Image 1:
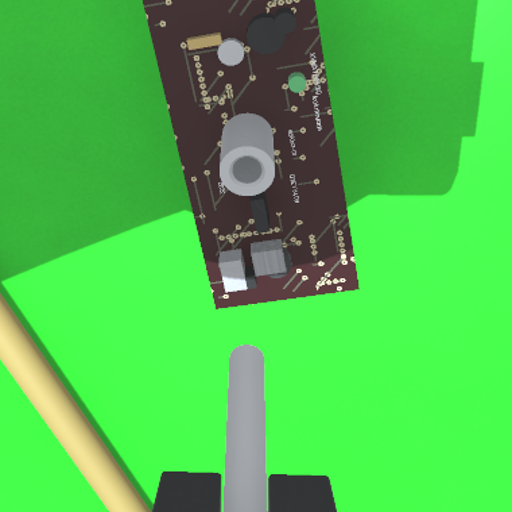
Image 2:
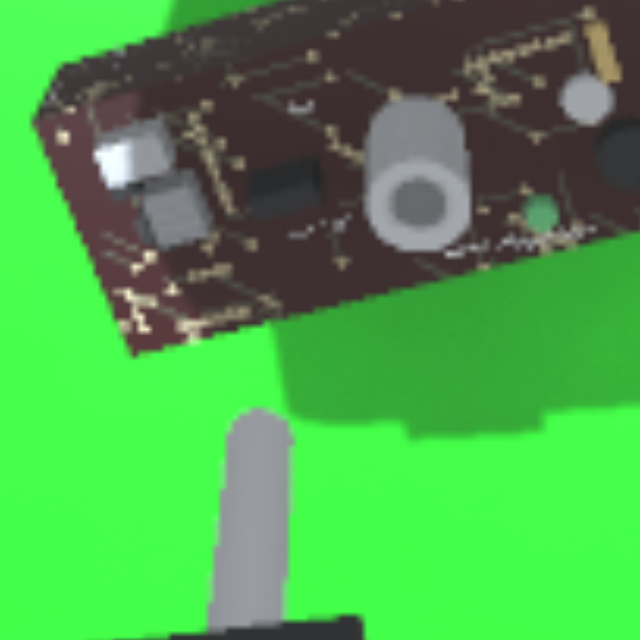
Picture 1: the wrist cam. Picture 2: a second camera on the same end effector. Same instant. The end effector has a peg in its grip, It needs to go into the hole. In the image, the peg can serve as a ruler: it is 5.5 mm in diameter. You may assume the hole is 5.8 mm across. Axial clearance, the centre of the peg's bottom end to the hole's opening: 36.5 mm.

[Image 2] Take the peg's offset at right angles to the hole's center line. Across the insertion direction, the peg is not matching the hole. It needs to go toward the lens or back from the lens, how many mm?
Toward the lens, 3 mm.
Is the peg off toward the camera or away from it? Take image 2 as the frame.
away
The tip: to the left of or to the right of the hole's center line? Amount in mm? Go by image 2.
14 mm left
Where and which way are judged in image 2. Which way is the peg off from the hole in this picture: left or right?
left
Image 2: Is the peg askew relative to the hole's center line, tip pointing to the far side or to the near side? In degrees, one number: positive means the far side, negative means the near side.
0
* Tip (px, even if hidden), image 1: [246, 356]
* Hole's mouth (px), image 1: [247, 171]
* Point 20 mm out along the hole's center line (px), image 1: [246, 225]
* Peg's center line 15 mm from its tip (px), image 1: [246, 423]
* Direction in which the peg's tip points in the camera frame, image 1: [0.05, -0.38, 0.93]
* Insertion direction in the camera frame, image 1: [0.04, -0.40, 0.92]
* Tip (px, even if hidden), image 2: [260, 431]
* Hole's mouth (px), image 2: [418, 206]
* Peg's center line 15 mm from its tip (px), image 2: [251, 553]
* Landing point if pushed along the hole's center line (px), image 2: [286, 220]
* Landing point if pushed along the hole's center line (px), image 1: [247, 234]
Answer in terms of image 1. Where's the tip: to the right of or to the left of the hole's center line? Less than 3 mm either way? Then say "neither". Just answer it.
neither
